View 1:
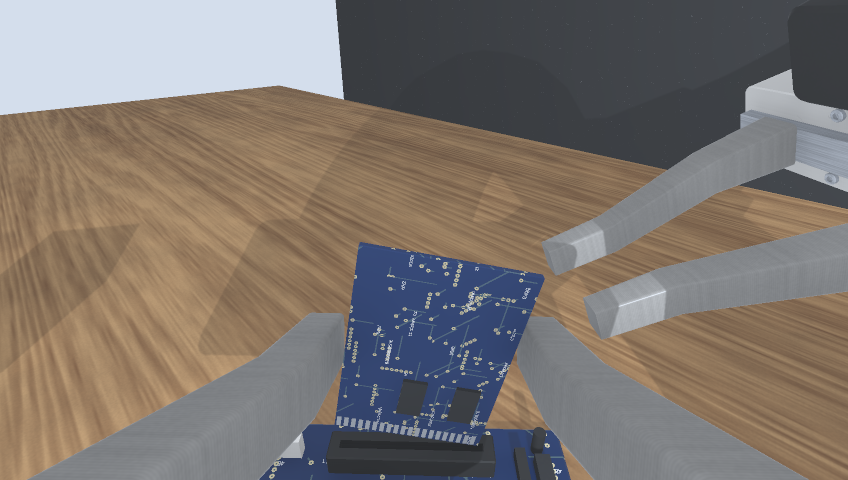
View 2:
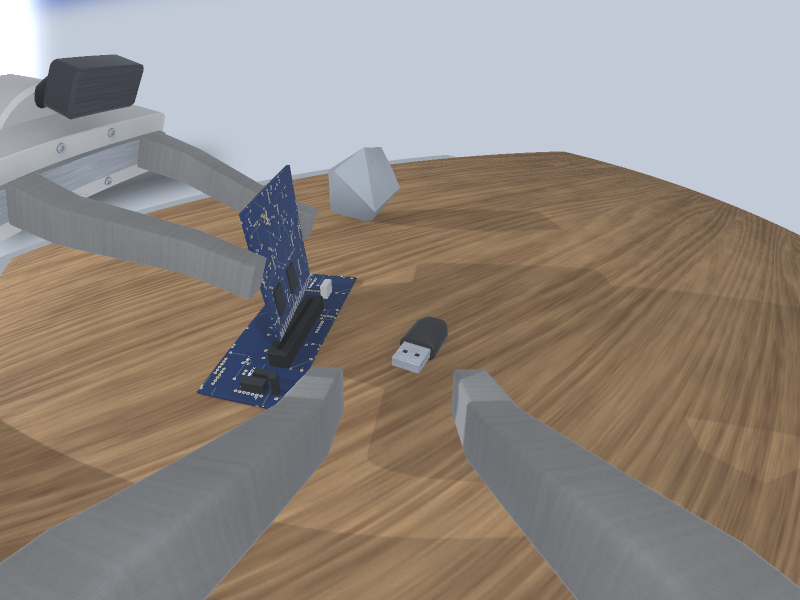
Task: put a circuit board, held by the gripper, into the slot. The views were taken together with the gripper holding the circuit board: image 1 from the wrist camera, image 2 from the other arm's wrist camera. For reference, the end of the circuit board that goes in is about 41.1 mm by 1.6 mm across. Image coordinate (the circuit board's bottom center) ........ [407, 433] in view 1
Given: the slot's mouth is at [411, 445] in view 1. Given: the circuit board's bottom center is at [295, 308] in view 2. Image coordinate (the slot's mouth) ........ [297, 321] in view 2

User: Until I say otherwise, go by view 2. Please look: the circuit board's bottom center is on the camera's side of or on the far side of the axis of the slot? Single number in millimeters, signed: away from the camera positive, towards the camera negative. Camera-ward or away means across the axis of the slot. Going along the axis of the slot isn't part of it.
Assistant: 1
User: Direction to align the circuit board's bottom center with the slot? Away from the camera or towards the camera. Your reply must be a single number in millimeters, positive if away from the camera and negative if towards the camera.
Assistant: -1
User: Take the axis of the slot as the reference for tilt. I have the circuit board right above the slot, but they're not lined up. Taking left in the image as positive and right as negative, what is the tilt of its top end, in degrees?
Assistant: 5.3°
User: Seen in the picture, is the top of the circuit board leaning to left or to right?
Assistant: left
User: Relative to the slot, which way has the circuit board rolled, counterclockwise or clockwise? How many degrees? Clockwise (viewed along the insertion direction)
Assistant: counterclockwise, 0.2°
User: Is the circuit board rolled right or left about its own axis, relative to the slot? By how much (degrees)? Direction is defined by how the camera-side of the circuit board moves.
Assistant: right, 0.2°
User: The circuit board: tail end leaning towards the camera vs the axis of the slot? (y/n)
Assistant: yes
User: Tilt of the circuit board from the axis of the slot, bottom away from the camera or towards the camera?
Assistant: away
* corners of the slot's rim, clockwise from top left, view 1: [340, 439], [483, 443], [483, 451], [338, 447]
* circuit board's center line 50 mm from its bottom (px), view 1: [444, 293]
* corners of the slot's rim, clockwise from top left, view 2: [310, 297], [314, 298], [281, 349], [276, 348]
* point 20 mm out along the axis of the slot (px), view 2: [291, 281]
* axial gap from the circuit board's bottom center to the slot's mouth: 6 mm
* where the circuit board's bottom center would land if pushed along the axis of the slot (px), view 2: [296, 319]
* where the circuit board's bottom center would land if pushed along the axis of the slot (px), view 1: [407, 447]
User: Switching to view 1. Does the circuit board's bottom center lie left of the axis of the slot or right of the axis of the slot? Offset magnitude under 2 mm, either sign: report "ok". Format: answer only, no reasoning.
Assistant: ok
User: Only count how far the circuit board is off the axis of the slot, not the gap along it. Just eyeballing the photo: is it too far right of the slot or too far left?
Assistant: It's too far left.
